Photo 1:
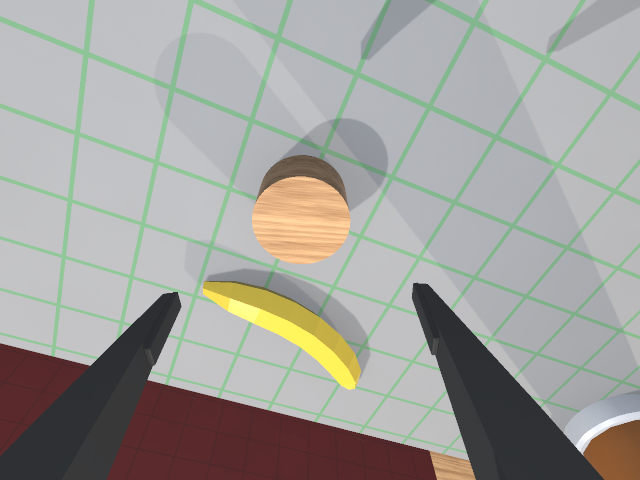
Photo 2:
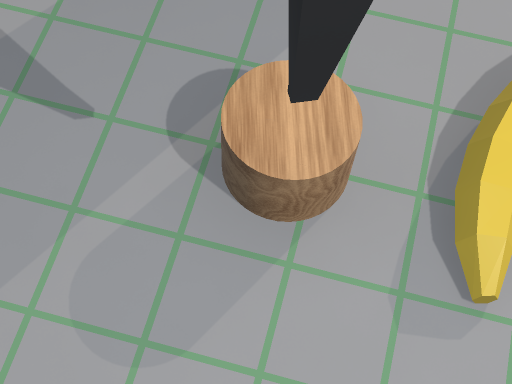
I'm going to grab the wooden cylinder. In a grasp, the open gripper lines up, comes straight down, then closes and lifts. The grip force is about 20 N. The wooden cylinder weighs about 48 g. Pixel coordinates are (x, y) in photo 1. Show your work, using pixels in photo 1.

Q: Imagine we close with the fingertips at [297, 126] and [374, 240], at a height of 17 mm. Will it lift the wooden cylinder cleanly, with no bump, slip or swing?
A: Way in: clear.
The fingers overlap it by 18 mm from their tips.
They meet a corner or a slope.
That's too steep for friction to hold.
Answer: No
